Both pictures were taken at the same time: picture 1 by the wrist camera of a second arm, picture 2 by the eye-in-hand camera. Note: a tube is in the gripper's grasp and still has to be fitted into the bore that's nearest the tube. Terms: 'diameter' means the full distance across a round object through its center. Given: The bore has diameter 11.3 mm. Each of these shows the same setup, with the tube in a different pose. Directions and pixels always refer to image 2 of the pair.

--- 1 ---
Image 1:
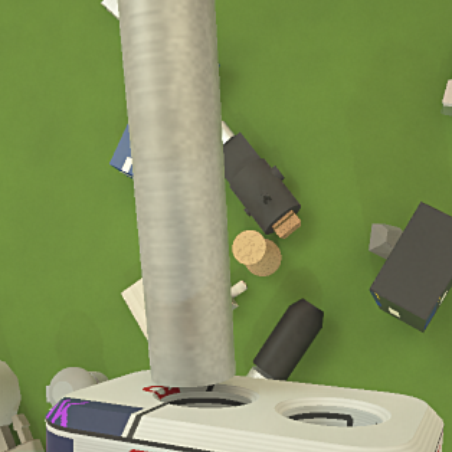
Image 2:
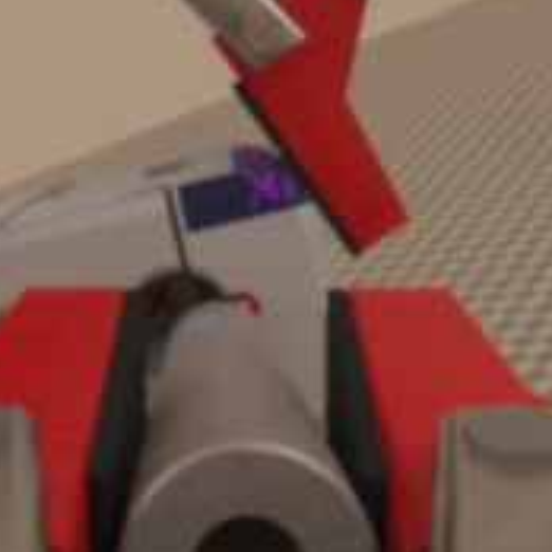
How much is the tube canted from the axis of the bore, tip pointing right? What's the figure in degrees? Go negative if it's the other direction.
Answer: -1
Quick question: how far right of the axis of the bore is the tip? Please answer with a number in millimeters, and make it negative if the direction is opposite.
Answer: 4
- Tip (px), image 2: (219, 355)
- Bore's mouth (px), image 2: (179, 327)

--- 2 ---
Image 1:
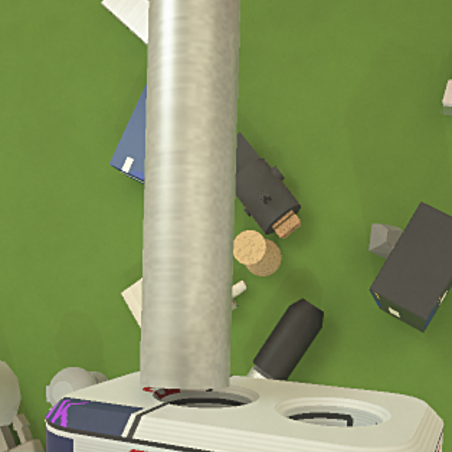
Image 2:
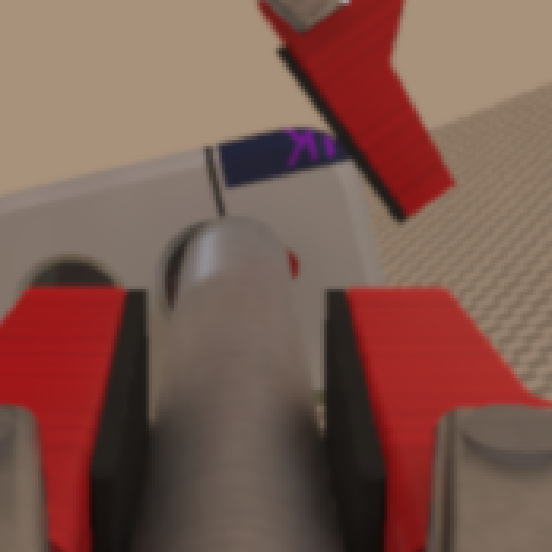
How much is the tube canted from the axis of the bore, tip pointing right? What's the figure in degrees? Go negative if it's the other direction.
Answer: -4
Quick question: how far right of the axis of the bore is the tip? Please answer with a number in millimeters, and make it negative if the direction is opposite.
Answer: 2
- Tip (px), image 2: (235, 267)
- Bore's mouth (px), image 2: (217, 283)

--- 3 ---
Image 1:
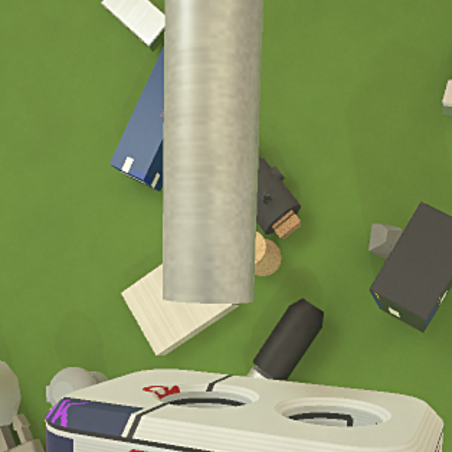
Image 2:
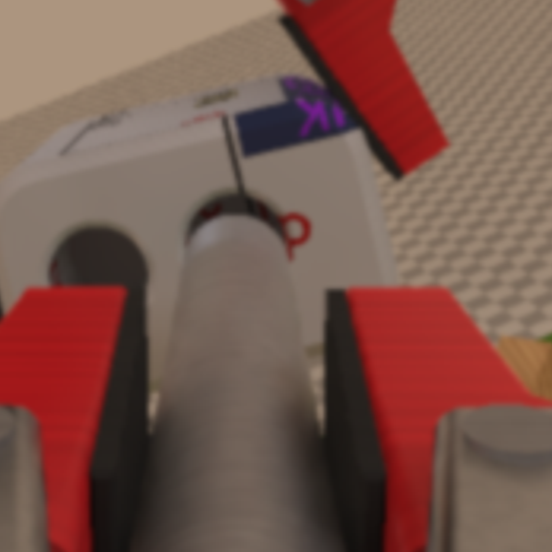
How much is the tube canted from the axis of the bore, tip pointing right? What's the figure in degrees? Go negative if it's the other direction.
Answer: 0
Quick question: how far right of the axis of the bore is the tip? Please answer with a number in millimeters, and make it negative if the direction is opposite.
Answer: 0
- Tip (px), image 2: (235, 267)
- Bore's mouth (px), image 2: (235, 245)
